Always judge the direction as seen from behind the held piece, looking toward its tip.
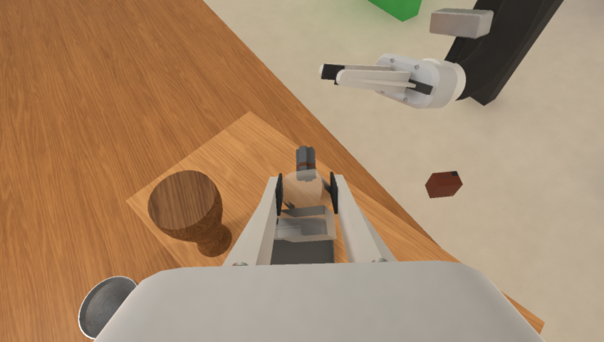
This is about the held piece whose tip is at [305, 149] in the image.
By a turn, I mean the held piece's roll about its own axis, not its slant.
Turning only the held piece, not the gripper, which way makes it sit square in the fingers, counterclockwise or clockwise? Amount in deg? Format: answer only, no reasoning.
Clockwise, 19 degrees
